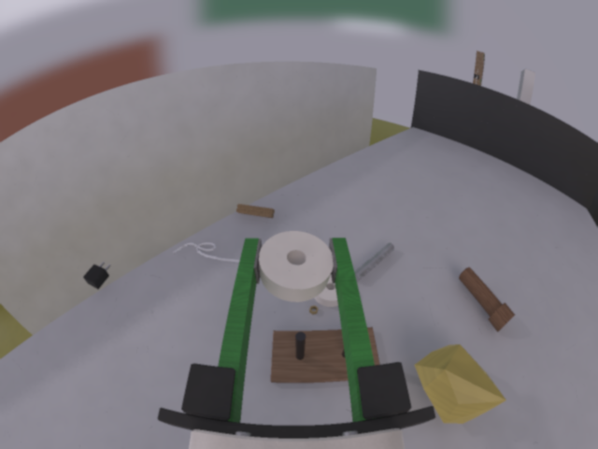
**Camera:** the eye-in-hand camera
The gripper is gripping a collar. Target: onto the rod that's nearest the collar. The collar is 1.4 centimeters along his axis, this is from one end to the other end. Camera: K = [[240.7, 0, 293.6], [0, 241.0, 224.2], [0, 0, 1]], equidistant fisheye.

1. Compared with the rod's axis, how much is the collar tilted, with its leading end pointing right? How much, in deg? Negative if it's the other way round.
-5
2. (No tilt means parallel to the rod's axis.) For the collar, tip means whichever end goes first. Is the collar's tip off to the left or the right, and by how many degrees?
The left, 5°
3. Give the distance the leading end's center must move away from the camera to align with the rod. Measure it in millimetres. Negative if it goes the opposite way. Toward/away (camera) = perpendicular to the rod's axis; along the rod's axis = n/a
-4.1
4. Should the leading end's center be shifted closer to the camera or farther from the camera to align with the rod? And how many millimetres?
Closer, 4.1 mm
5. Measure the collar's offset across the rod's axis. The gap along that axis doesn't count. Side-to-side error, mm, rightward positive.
-4.8 mm
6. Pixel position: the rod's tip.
[300, 336]
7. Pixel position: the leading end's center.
[294, 271]
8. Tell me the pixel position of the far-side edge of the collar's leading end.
[295, 246]
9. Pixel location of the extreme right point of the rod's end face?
[305, 336]
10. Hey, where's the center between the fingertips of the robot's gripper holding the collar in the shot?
[295, 246]
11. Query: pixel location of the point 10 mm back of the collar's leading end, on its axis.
[296, 261]
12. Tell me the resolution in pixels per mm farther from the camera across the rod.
1.0
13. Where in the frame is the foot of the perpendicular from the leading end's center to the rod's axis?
[302, 276]
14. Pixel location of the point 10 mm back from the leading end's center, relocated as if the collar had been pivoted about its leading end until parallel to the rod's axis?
[294, 260]
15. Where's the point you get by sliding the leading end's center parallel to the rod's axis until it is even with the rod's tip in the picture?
[295, 331]
